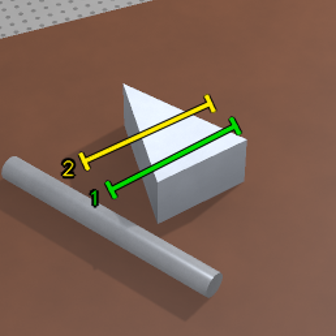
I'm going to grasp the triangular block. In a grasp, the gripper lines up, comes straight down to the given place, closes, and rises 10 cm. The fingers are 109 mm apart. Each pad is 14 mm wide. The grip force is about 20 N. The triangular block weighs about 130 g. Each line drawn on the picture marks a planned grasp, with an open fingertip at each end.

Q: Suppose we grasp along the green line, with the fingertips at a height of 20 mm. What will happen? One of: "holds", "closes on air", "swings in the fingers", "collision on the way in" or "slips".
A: holds
